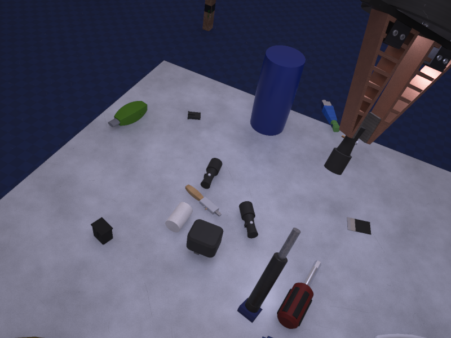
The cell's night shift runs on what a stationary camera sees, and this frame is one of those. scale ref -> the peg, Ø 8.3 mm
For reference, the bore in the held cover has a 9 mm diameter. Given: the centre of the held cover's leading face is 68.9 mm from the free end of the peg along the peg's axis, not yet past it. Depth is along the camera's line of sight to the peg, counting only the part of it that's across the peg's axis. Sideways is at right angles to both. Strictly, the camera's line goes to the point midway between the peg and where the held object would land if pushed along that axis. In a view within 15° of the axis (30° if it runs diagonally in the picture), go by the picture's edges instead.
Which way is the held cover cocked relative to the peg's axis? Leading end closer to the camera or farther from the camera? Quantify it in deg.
farther, 0.1 deg

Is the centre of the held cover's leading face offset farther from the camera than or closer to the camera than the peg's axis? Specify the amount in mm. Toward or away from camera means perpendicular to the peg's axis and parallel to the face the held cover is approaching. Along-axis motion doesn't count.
Hard to tell from this view: probably between 8 mm closer and 3 mm farther. I'd look again from closer, or from another side.
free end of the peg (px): (297, 230)
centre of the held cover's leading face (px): (332, 170)
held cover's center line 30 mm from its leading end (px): (349, 141)
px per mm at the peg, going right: 1.1
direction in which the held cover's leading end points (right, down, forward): [-0.40, 0.84, 0.36]
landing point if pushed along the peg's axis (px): (297, 230)
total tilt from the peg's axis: 0.1 deg
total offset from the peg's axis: 0 mm
